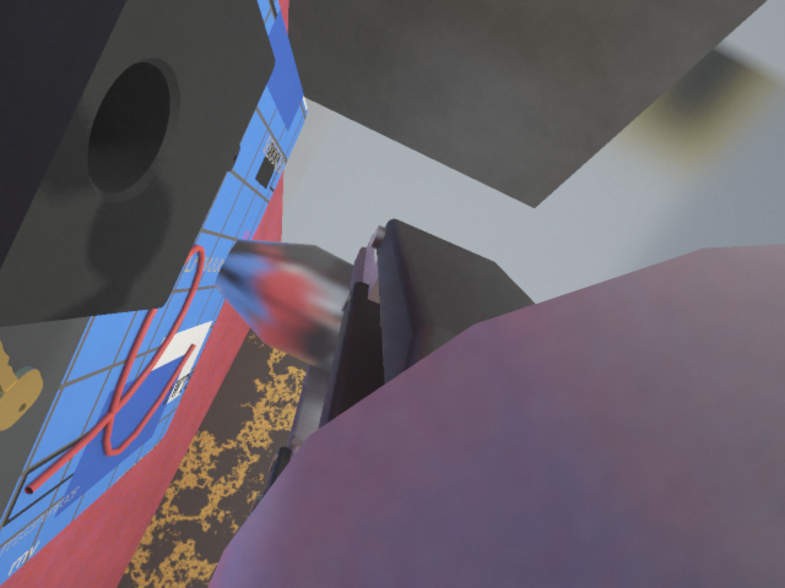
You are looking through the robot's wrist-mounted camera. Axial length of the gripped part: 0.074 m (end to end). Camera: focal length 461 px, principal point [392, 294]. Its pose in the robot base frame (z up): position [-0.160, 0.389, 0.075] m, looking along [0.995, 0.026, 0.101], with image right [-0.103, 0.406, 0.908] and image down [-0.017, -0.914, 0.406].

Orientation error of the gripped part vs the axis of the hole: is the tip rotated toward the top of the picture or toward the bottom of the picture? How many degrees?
up, 3°
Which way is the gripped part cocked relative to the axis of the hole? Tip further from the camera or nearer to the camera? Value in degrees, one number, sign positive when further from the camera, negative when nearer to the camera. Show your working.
If it were straight, the gripped part would be seen about 76° from end-on
It's seen about 83° from end-on
Its tail end leans 83 - 76 = 7° further from the camera, so its tip points nearer to the camera
=> -7
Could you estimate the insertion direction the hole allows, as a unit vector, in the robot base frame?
[0.00, 0.00, -1.00]
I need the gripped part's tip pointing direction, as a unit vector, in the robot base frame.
[-0.12, 0.05, -0.99]
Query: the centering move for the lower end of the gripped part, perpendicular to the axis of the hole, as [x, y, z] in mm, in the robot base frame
[-6.6, 21.5, 0.0]
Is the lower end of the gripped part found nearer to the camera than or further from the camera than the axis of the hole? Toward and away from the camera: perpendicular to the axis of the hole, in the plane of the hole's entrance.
further
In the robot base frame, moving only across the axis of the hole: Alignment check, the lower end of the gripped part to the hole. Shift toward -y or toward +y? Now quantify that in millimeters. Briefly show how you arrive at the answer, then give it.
Move toward the bottom of the picture ≈ -21.7 mm, along [0.03, -1.00, 0.00]
Move further from the camera ≈ -6.0 mm, along [1.00, 0.03, 0.00]
y: -21.7 × -1.0 + -6.0 × 0.03 = 21.5 mm
=> +y, 21.5 mm
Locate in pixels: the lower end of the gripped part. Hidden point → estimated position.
[227, 262]
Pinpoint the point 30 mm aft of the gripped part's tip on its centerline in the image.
[324, 310]
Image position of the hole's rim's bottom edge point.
[112, 195]
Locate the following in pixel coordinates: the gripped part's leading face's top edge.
[239, 238]
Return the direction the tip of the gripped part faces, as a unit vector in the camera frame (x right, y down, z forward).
[-0.87, -0.45, -0.22]
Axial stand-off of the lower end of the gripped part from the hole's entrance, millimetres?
31.6 mm
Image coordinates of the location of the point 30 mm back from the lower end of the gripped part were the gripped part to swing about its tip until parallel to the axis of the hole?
[327, 306]
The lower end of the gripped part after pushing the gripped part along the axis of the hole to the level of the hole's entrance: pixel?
[116, 214]
